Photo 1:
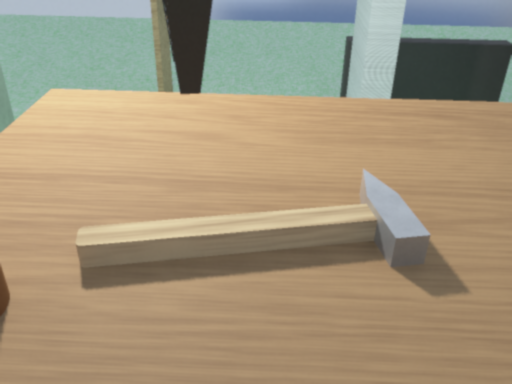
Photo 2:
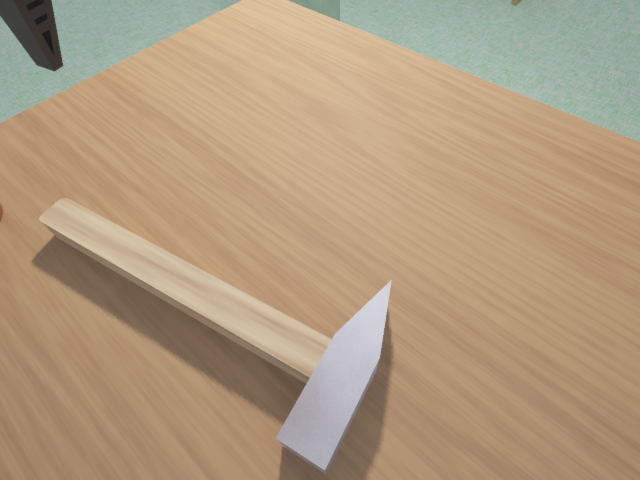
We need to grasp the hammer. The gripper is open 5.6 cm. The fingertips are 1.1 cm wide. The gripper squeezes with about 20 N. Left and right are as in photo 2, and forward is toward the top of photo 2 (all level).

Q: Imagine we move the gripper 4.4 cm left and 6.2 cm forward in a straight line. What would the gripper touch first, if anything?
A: Nothing
